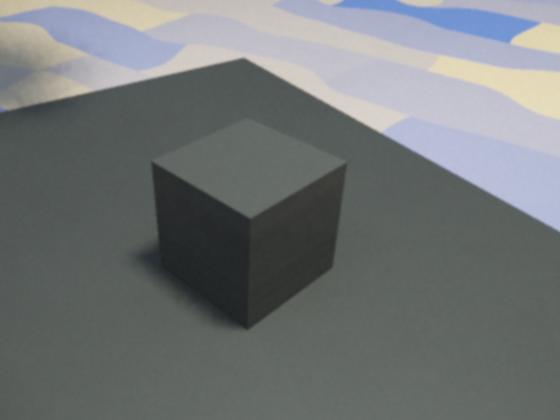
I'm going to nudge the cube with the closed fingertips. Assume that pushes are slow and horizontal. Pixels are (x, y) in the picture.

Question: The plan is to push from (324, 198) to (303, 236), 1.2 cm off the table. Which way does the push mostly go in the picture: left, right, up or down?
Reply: down

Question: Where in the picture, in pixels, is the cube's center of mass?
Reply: (247, 217)

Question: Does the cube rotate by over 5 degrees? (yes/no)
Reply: yes
